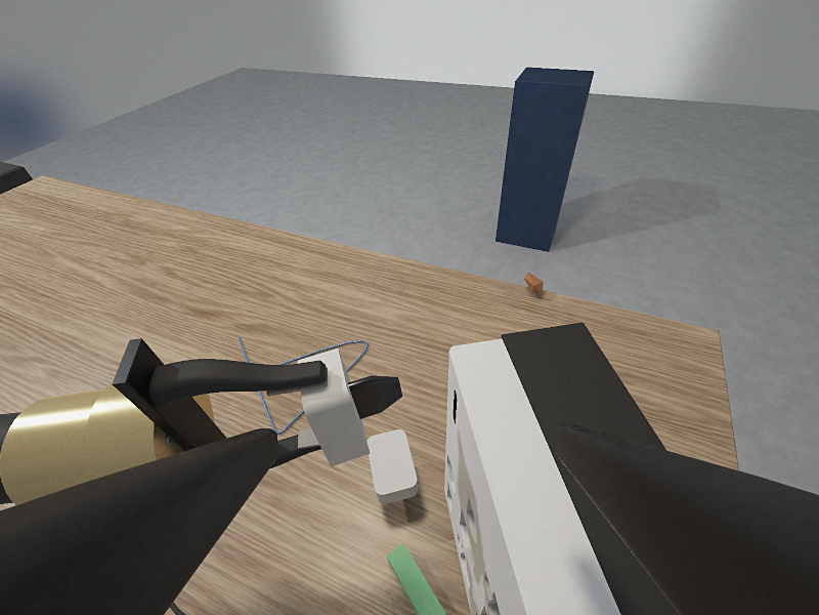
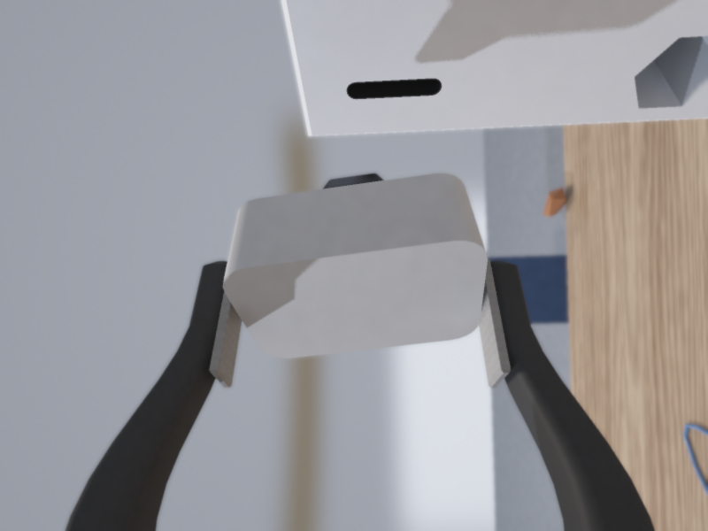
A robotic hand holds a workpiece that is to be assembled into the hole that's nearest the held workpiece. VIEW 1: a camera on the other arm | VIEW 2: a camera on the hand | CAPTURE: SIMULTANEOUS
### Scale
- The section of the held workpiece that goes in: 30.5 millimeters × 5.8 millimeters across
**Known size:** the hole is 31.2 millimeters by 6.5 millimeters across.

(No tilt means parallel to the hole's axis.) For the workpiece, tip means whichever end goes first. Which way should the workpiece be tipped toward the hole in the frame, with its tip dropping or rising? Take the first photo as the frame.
dropping
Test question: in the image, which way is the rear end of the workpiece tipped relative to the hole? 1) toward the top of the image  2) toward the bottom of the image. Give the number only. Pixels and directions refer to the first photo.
2
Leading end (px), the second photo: (353,179)
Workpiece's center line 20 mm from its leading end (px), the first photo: (366,397)
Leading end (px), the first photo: (400,386)
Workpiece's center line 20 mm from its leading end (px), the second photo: (355,223)
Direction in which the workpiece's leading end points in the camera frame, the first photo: [0.95, -0.28, 0.14]
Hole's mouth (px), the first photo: (454,407)
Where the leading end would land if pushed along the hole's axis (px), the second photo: (353,116)
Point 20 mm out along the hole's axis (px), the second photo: (396,130)
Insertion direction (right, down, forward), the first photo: [0.99, -0.14, 0.08]
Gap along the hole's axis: 29.8 mm
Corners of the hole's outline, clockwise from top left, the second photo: (346,82), (441,77), (439,95), (348,99)
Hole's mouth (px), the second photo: (393,89)
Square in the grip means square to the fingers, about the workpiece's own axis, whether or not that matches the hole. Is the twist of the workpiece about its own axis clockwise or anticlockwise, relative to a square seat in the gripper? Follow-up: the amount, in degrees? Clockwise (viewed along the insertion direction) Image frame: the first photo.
7.9° anticlockwise
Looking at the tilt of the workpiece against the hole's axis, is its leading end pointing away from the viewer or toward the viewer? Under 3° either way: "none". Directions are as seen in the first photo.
none
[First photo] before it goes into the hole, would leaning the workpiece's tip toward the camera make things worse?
no
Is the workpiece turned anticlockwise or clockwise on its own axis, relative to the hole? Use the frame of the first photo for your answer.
Anticlockwise
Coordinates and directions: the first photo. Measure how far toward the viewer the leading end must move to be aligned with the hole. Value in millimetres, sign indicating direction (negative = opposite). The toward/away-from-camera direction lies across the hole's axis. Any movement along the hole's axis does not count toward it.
-6.0
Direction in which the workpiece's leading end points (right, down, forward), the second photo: [-0.05, -0.76, 0.65]
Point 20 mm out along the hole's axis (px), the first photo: (421,412)
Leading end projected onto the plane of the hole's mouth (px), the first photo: (451,378)
